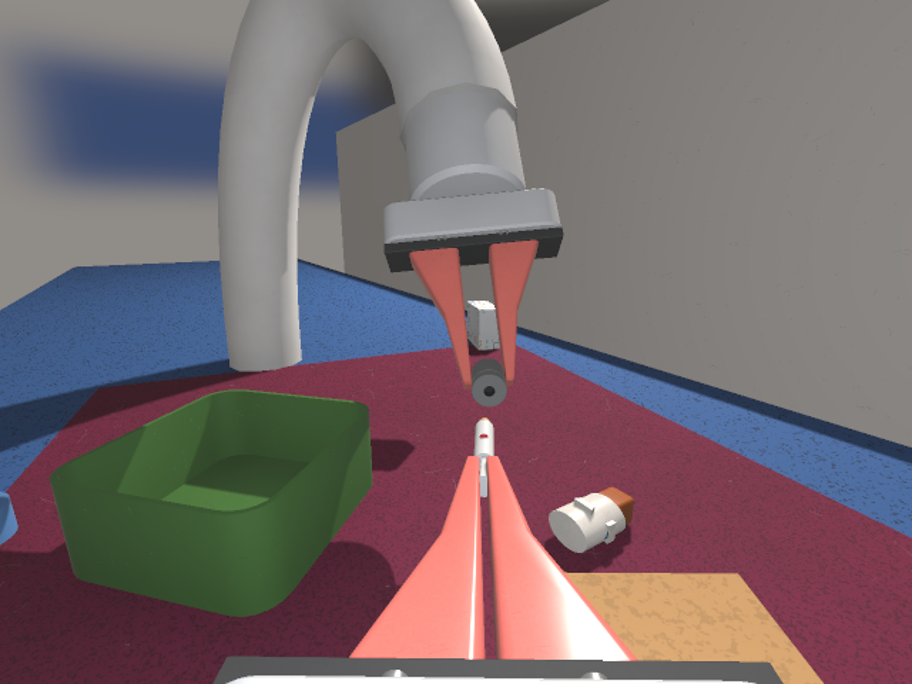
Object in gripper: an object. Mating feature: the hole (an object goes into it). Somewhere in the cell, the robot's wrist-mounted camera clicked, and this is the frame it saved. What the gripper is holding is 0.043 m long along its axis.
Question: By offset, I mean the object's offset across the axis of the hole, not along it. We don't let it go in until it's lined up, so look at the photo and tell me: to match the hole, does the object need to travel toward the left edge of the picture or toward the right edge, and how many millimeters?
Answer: Toward the right edge, 3.2 mm
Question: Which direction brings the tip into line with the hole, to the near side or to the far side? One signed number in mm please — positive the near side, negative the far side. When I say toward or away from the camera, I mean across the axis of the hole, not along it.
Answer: +0.8
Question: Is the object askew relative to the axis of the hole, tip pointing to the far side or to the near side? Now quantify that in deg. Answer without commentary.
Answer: near side, 1°
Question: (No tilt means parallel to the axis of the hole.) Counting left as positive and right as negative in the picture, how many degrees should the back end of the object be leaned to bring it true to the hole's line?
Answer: -2°
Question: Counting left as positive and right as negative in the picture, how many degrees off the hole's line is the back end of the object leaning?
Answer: 2°
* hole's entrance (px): [489, 391]
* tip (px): [484, 422]
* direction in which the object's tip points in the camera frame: [0.07, -0.32, 0.95]
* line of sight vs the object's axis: 28°
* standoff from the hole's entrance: 29.3 mm
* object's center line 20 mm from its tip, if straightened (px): [485, 447]
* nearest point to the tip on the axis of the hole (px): [492, 420]
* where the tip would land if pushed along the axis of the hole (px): [482, 393]
